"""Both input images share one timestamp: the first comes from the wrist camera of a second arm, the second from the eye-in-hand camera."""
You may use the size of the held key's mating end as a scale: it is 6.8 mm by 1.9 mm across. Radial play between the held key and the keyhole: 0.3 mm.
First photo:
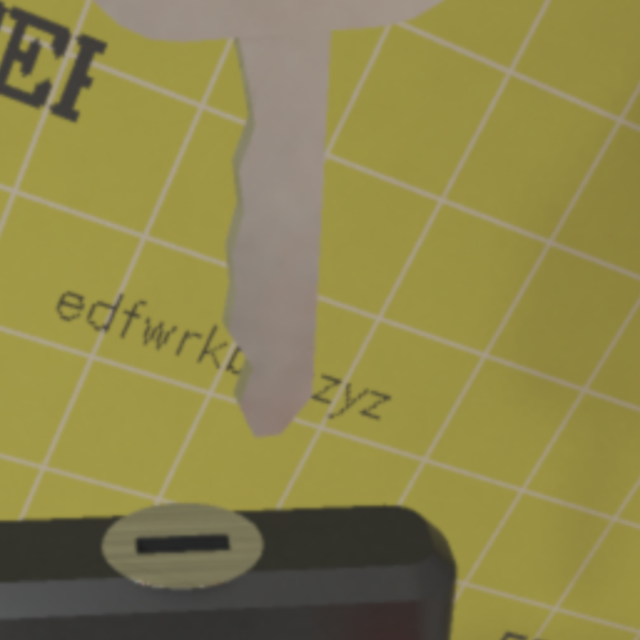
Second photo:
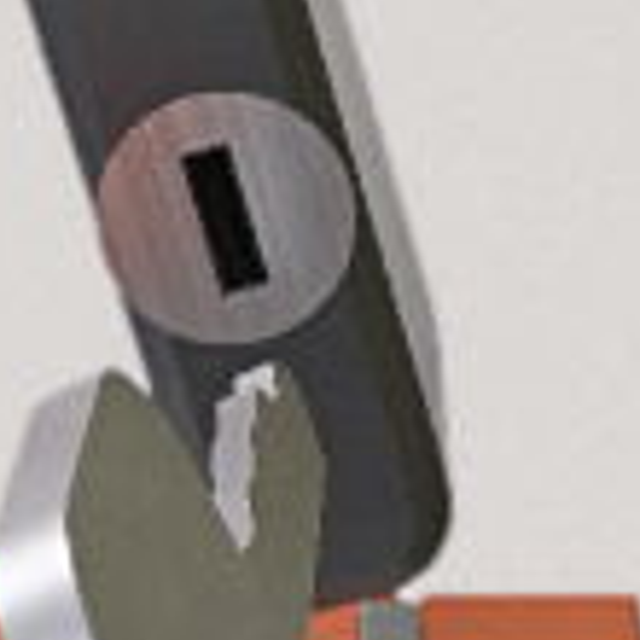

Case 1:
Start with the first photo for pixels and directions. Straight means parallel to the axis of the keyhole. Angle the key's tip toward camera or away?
toward

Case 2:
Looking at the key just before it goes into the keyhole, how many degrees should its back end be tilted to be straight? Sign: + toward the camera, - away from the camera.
-2°

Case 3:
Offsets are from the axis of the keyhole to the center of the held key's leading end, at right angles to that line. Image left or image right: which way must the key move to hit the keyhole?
Image left

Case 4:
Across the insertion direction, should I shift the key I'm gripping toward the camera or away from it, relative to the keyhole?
I should shift it toward the camera.

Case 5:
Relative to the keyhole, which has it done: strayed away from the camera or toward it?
away

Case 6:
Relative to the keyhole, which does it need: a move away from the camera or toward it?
toward

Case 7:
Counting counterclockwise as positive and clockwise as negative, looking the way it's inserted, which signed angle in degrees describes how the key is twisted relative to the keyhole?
10°

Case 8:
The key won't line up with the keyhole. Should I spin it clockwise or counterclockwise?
Spin it 10° clockwise.

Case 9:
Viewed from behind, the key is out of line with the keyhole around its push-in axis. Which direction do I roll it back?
Clockwise
